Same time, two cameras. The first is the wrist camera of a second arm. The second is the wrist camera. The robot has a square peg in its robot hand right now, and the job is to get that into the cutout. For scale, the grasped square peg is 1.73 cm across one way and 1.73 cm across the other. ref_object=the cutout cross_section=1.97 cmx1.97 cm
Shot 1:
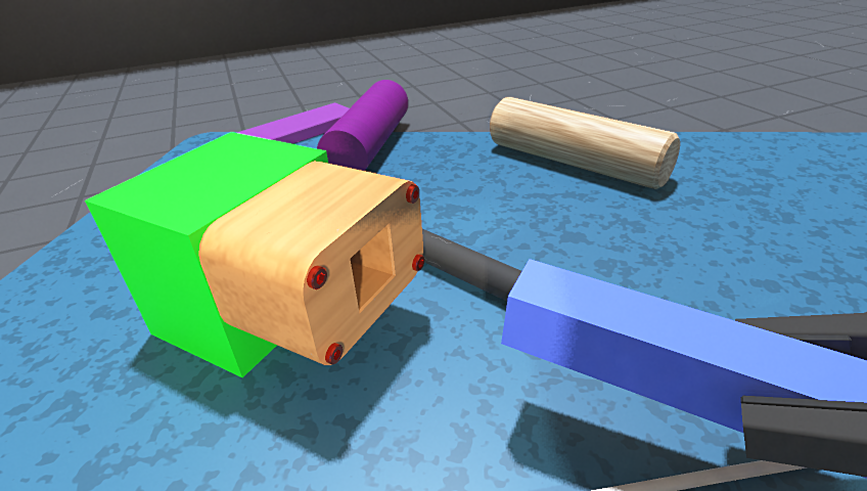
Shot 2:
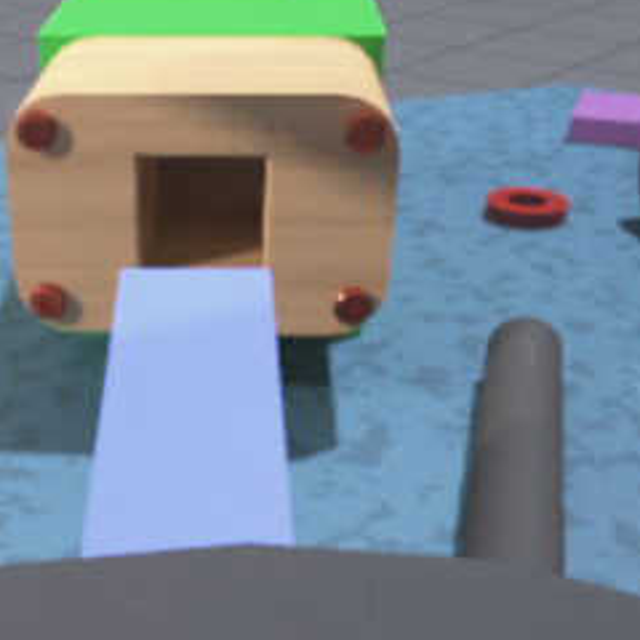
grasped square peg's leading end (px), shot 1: [515, 300]
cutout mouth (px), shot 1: [374, 267]
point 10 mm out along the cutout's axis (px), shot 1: [402, 276]
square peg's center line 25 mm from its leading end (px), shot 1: [608, 331]
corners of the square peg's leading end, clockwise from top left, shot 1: [529, 258], [521, 305], [501, 343], [508, 296]
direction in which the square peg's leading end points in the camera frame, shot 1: [-0.90, -0.28, 0.34]
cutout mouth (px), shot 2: [202, 220]
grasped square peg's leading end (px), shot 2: [195, 333]
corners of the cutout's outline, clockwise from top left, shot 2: [137, 158], [267, 158], [263, 279], [140, 277]
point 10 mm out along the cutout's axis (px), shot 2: [198, 243]
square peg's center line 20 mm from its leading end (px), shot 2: [192, 427]
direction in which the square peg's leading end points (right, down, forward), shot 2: [0.05, -0.57, 0.82]
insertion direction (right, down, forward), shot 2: [0.09, -0.50, 0.86]
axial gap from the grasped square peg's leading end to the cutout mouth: 46 mm
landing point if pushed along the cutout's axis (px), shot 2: [210, 205]
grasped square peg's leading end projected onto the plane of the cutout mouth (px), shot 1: [376, 259]

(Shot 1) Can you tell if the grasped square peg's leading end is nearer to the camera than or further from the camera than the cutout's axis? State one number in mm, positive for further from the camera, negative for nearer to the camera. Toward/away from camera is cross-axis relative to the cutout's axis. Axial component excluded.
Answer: -1

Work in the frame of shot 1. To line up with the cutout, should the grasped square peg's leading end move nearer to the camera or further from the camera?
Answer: further

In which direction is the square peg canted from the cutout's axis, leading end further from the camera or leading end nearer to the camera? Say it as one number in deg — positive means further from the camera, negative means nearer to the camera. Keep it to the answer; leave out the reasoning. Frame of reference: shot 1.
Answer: -5

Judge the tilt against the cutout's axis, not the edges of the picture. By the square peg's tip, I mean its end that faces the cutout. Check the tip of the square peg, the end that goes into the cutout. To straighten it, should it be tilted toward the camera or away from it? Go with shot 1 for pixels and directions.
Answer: Away from it

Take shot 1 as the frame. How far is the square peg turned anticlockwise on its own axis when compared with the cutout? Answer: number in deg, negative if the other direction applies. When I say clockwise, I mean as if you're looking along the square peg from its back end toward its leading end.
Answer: 0

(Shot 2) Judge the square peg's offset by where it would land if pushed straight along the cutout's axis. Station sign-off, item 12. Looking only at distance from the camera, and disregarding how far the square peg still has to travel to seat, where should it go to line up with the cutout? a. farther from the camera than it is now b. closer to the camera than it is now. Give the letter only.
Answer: a

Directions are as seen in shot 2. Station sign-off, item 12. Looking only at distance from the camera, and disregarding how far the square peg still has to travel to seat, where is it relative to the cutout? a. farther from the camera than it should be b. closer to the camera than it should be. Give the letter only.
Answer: b
